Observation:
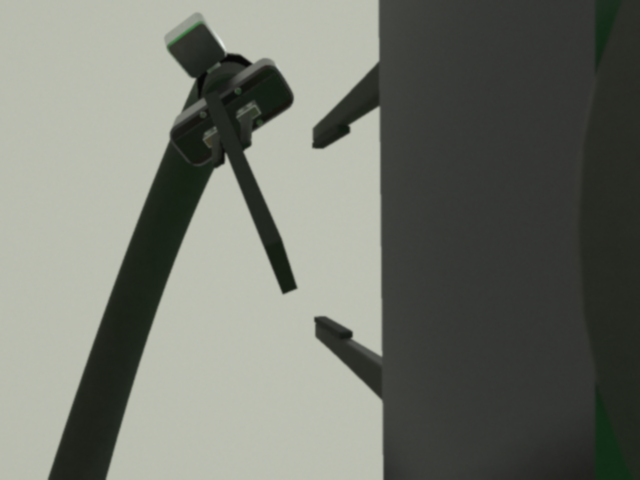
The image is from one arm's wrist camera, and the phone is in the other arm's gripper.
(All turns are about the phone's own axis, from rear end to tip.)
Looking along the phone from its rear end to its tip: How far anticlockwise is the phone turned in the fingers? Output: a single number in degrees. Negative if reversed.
18.0
